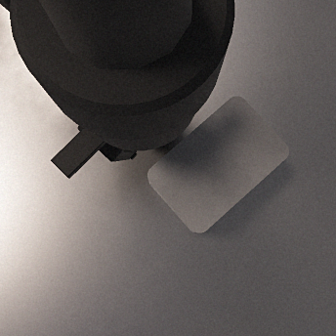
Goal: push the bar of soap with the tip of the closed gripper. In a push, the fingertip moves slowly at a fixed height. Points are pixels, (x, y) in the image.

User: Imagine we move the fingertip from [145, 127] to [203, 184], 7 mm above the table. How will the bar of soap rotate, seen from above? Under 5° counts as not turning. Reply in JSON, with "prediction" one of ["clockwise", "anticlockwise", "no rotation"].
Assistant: {"prediction": "anticlockwise"}
